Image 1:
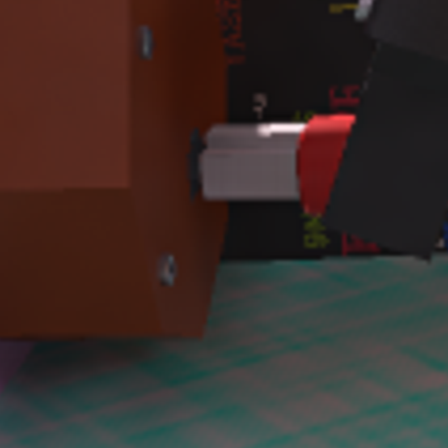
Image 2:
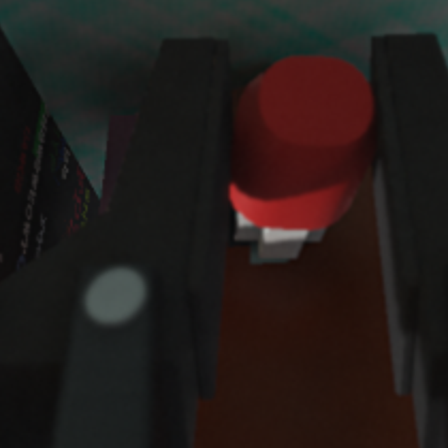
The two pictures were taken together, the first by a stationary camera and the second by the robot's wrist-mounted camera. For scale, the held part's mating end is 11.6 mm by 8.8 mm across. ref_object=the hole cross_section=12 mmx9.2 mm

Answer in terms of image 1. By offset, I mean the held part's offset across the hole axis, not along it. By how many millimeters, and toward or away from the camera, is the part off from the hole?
1.2 mm toward the camera.
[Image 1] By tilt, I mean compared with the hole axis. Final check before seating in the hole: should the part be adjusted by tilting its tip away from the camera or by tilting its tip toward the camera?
It should be adjusted by tilting its tip 5° toward the camera.
